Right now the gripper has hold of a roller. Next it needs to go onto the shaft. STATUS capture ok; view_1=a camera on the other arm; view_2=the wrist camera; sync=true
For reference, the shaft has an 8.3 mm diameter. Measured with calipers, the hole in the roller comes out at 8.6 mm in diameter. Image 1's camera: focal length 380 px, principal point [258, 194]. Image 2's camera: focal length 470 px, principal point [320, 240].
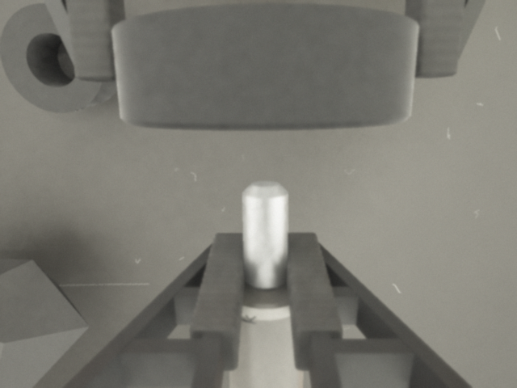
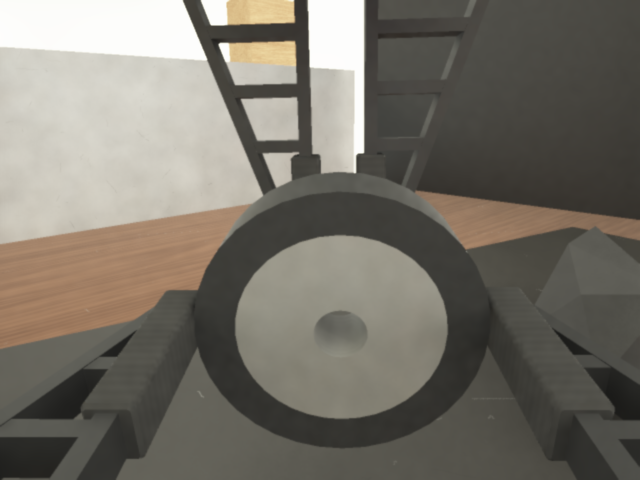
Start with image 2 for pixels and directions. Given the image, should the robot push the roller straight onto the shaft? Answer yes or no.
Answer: Yes. It's lined up and straight, so push it straight on.
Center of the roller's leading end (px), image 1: [264, 119]
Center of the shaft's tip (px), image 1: [265, 183]
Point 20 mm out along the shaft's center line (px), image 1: [264, 67]
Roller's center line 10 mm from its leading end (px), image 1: [264, 58]
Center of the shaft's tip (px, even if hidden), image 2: [339, 269]
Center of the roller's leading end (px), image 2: [339, 295]
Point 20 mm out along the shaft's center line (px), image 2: [340, 319]
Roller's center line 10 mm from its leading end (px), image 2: [340, 323]
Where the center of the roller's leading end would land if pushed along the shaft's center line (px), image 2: [339, 269]
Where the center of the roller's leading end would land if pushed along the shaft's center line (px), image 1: [265, 183]
